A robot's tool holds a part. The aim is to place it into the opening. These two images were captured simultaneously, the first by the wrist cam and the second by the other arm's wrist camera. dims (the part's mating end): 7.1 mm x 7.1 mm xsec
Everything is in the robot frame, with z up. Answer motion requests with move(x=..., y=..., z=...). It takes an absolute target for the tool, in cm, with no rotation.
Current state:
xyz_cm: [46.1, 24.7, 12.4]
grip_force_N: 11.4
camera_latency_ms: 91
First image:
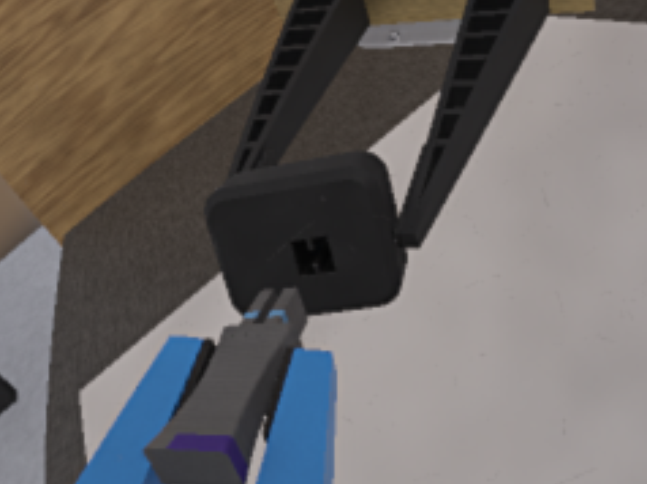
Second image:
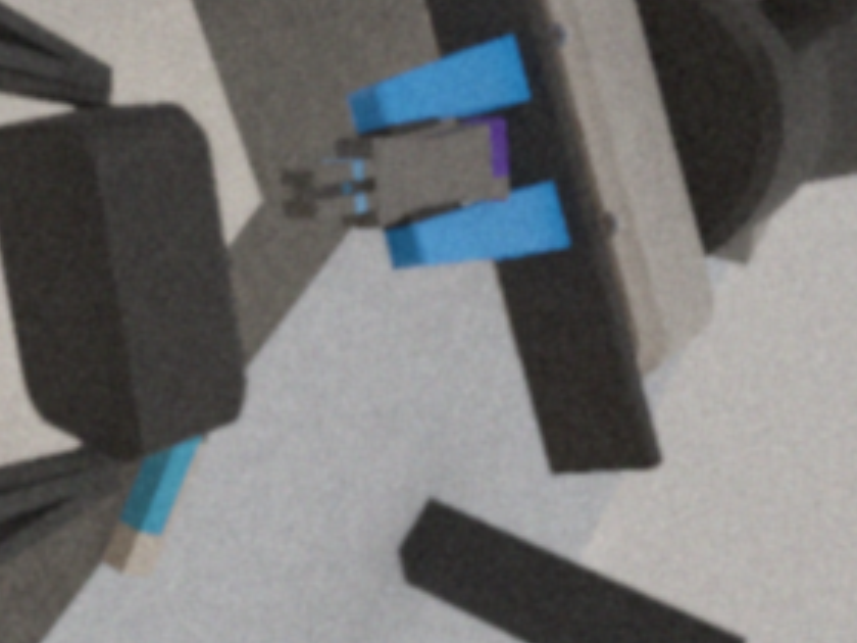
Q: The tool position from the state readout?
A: [46.1, 24.7, 12.4]
